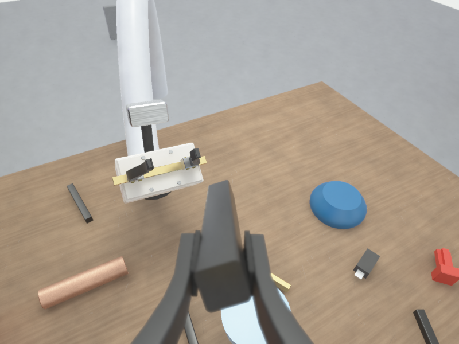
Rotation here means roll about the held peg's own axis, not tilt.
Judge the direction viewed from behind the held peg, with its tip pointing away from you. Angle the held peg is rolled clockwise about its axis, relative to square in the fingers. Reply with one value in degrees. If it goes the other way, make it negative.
-18
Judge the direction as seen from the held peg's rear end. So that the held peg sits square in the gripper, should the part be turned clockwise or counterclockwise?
Clockwise
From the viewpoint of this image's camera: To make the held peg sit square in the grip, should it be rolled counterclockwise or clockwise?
Clockwise
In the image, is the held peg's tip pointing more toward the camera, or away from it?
Away
